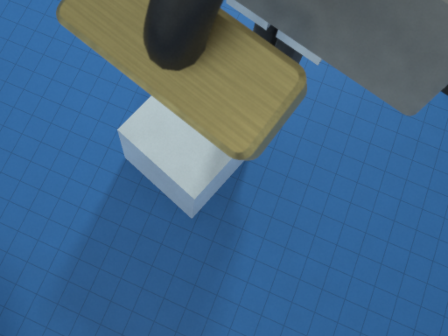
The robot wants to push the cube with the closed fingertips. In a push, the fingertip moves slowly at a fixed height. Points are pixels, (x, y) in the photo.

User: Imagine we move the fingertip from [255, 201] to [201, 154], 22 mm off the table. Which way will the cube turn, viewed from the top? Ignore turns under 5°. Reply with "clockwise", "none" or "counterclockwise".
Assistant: none
